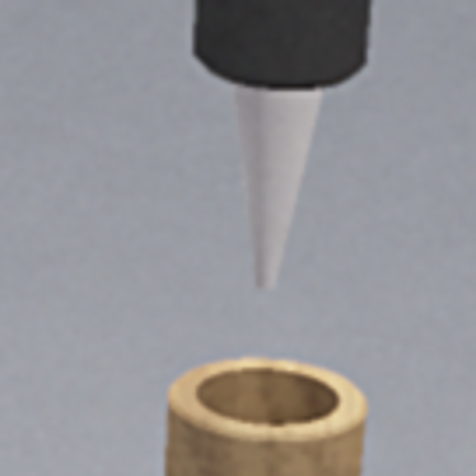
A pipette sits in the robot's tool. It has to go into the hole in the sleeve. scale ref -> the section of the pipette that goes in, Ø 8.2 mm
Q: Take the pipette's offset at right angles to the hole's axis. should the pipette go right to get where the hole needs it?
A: yes
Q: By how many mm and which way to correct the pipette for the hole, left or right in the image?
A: 1 mm right
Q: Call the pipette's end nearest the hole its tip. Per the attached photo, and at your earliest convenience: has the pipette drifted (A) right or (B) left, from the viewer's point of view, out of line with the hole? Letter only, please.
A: B
